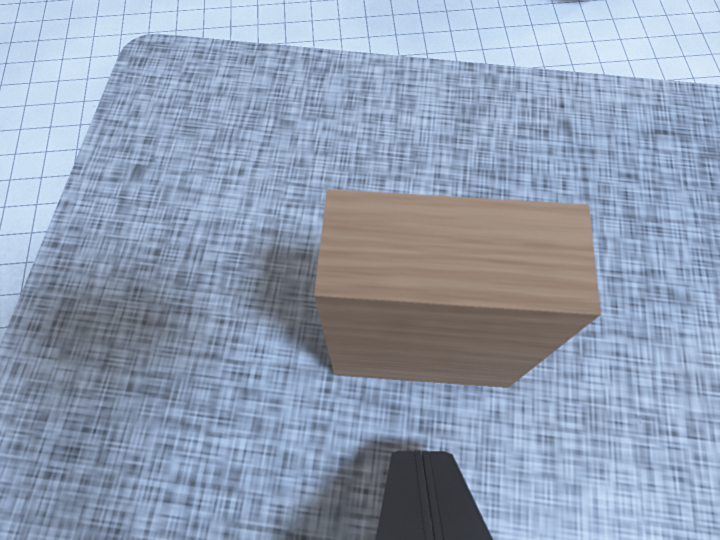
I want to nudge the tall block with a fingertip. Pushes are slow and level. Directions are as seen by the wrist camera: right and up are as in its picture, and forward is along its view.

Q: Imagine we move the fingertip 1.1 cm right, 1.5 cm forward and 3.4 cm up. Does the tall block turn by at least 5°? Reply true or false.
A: true

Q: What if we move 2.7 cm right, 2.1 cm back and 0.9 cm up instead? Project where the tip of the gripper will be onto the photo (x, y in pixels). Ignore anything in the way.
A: (536, 448)
